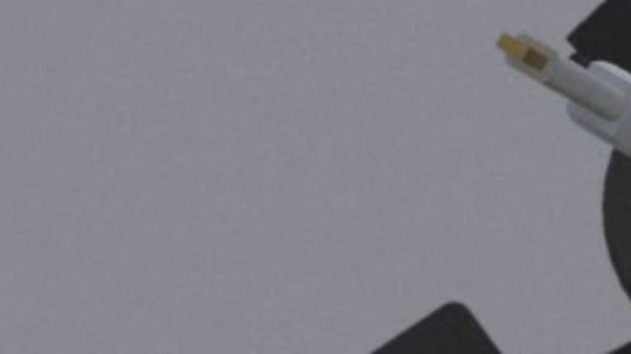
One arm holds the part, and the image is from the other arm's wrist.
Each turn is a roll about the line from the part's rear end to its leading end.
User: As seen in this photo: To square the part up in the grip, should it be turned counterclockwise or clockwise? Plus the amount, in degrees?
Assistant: 18 degrees clockwise
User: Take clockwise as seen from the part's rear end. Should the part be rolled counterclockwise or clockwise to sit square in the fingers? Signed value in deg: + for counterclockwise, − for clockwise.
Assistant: 18
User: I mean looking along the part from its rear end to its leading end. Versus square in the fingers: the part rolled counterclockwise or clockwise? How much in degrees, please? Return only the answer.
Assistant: 18 degrees clockwise
